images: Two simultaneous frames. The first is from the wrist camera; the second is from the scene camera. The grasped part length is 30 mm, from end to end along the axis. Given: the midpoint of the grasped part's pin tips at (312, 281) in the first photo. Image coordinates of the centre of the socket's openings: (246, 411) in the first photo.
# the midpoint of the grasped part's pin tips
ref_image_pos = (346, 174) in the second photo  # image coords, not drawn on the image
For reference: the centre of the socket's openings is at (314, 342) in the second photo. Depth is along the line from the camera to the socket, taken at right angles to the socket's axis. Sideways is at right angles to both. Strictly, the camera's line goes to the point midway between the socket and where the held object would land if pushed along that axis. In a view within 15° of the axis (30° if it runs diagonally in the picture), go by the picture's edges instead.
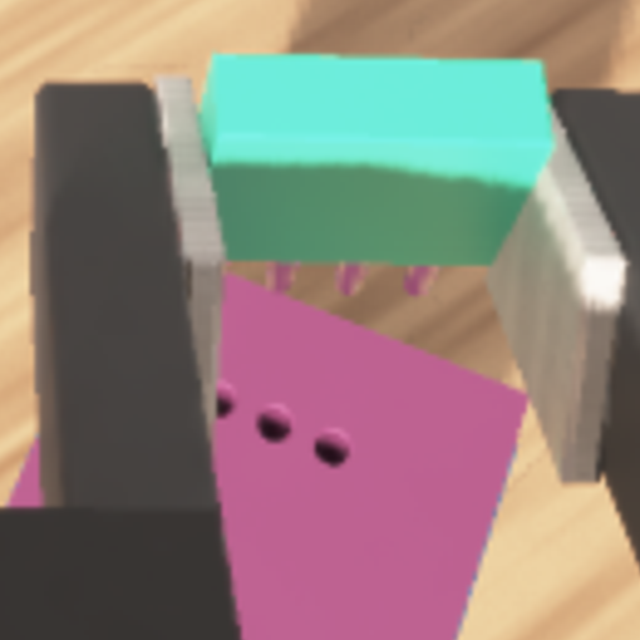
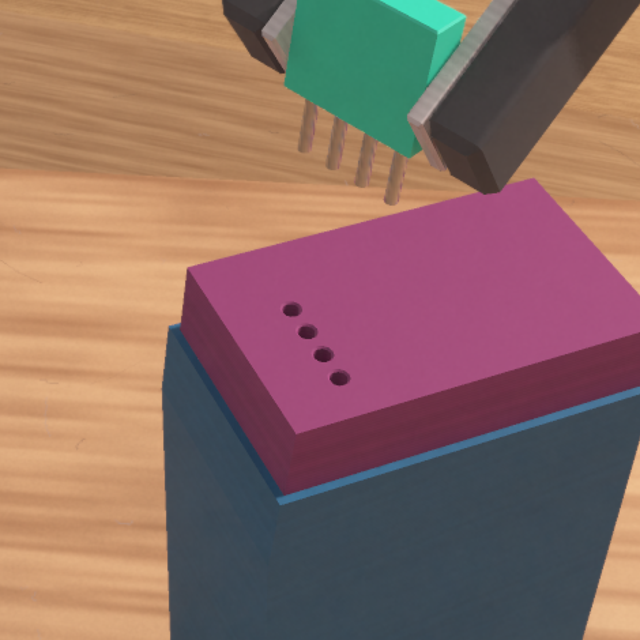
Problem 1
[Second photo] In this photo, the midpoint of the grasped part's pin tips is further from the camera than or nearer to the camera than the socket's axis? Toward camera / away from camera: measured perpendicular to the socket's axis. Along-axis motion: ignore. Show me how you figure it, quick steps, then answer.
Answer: The second photo: tip at (346, 174), socket at (314, 342)
The first photo: tip at (312, 281), socket at (246, 411)
Let g be the gap along the axis, d the offset away from the second photo's camera, and s the offset to the right in the second photo
s ≈ -0.1 mm
In the second photo it looks 23.6 mm out along the axis: 0.71 g + 0.7 d = 23.6
In the first photo it looks 10.4 mm out along the axis: 0.37 g - 0.58 d - 0.72 s = 10.4
Solving: g = 31.2 mm, d = 2.1 mm
Answer: further
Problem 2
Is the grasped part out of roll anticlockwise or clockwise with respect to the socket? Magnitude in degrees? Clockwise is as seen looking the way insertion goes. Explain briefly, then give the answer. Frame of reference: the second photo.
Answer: Across its tip, its midline runs from (299, 146) to (396, 203)
Matched to the socket, that would run from (317, 138) to (377, 212)
So it's rolled about 23° anticlockwise
Answer: anticlockwise, 23°
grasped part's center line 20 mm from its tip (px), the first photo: (357, 165)
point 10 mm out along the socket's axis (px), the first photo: (260, 366)
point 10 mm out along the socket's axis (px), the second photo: (324, 294)
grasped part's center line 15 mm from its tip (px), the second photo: (364, 85)
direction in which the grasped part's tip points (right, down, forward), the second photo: [-0.05, 0.72, 0.69]
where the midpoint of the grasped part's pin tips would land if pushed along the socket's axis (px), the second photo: (316, 332)
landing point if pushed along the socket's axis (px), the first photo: (262, 432)
